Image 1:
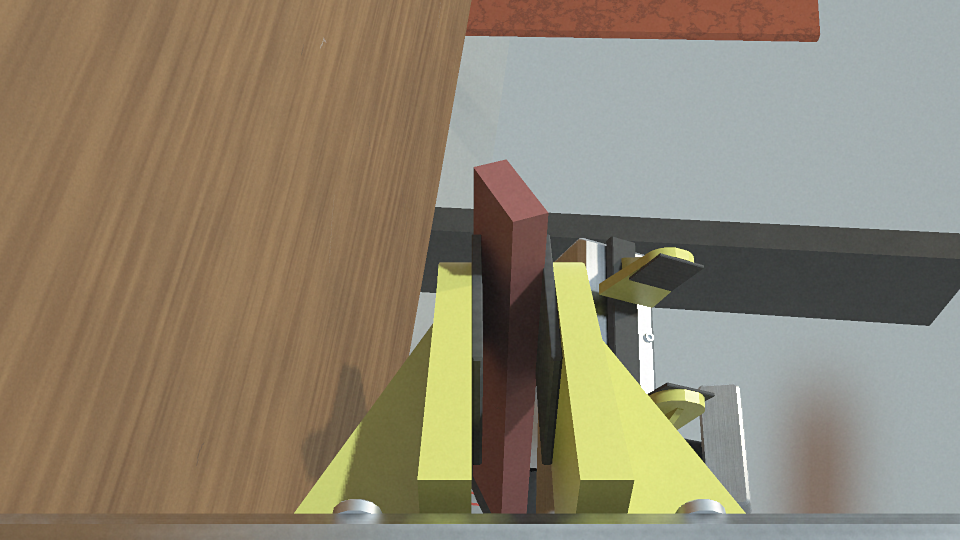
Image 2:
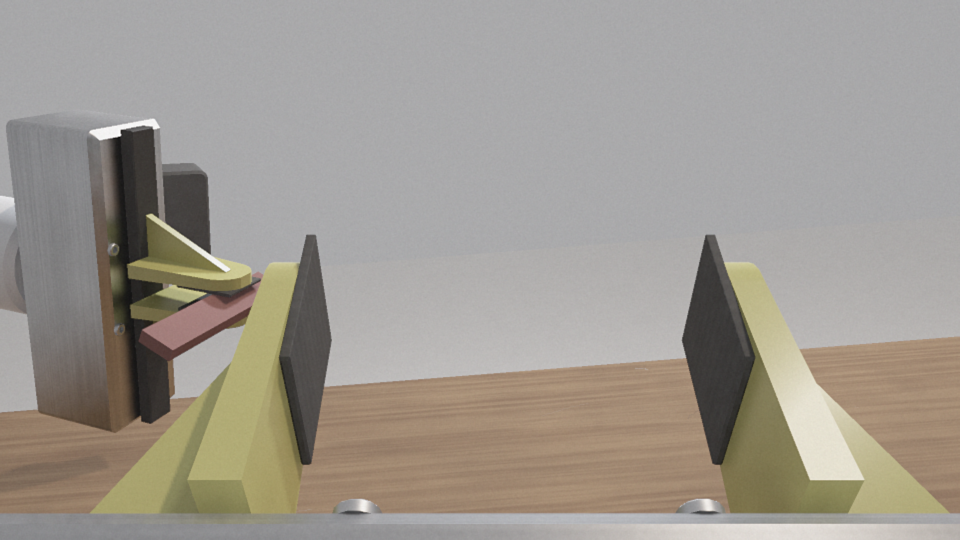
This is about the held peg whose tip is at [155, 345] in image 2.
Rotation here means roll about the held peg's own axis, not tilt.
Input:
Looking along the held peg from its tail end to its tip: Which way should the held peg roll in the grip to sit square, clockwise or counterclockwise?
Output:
Clockwise

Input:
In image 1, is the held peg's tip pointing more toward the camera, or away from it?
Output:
Away

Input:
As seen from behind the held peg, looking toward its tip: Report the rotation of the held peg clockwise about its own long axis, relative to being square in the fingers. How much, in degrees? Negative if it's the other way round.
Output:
-22.4

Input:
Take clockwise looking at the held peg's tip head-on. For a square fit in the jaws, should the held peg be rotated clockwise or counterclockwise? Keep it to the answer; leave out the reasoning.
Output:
Counterclockwise

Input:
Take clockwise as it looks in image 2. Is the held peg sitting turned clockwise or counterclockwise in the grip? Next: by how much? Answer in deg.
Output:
22.4 degrees clockwise
